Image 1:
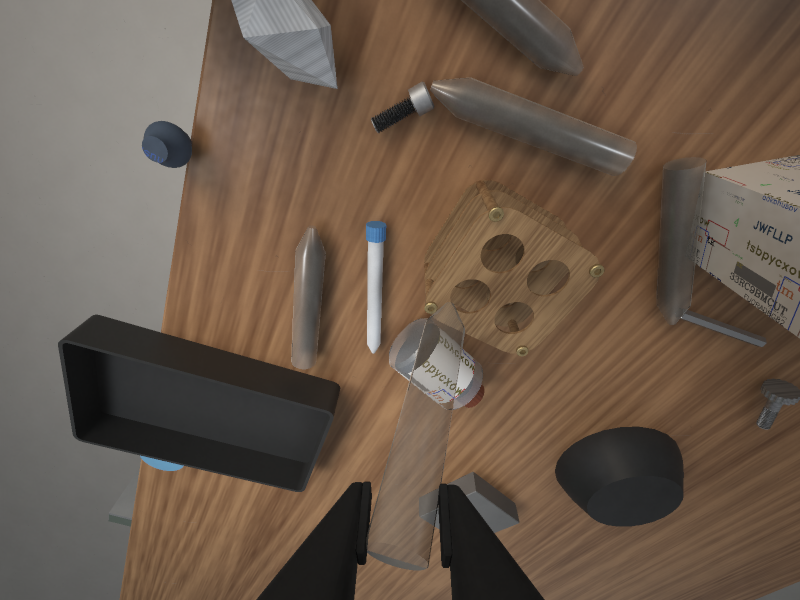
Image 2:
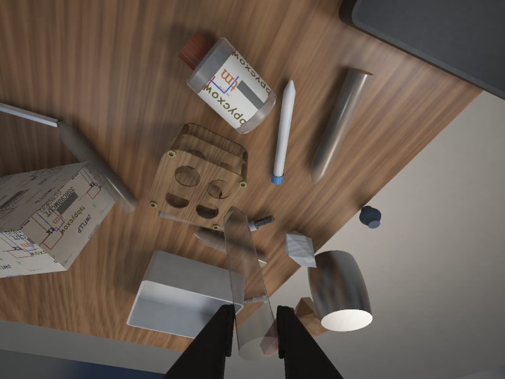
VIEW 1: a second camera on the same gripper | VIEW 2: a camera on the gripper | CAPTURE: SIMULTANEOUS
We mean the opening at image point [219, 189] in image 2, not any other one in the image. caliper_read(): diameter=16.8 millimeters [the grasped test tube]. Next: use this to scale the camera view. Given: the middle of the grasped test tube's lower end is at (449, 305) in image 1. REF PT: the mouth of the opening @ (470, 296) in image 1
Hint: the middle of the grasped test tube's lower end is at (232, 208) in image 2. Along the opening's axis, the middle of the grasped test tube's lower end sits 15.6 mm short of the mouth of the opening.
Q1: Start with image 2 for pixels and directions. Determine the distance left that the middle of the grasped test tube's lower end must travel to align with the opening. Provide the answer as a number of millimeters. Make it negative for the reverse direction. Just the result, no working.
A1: +12.2
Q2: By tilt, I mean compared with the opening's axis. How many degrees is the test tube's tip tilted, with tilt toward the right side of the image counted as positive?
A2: -10°
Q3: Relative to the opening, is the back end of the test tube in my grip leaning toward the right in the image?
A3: Yes
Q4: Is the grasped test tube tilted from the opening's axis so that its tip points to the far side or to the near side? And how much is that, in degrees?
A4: 10° to the far side
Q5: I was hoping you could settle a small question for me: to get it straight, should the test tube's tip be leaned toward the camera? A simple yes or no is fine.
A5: Yes
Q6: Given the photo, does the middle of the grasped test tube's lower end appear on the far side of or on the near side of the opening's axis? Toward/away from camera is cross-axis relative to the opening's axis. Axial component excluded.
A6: far side
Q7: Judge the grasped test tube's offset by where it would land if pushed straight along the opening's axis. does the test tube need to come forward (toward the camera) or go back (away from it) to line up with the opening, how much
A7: forward, 2.5 mm
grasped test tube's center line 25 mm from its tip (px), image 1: (440, 346)
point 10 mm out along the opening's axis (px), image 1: (473, 308)
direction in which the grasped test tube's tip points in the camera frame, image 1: [0.24, -0.63, 0.74]
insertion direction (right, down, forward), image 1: [0.04, -0.53, 0.85]
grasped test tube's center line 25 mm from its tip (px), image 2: (236, 229)
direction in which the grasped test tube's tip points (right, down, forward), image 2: [-0.18, -0.50, 0.85]
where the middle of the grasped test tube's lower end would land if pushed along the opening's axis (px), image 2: (234, 194)
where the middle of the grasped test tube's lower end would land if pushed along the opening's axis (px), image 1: (447, 287)
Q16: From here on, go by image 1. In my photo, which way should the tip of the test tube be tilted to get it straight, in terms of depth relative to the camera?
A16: Away from the camera
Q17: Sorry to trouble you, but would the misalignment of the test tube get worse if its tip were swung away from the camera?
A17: No
